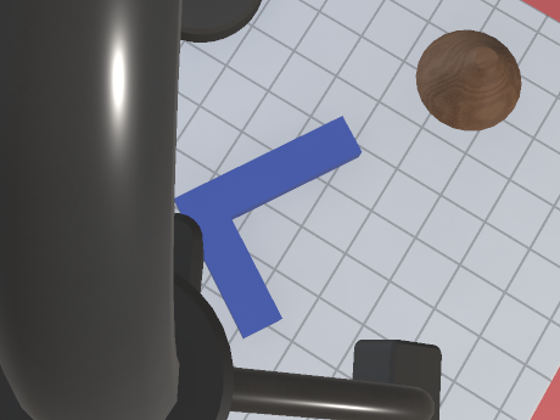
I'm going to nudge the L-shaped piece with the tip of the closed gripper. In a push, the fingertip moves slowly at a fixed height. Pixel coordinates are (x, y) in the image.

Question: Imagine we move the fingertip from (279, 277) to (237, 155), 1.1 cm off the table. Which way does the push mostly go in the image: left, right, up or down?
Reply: up

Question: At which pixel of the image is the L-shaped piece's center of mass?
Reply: (256, 214)

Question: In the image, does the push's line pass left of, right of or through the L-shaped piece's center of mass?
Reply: Through it

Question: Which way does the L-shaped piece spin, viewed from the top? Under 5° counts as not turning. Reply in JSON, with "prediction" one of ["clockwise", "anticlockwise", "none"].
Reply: {"prediction": "none"}
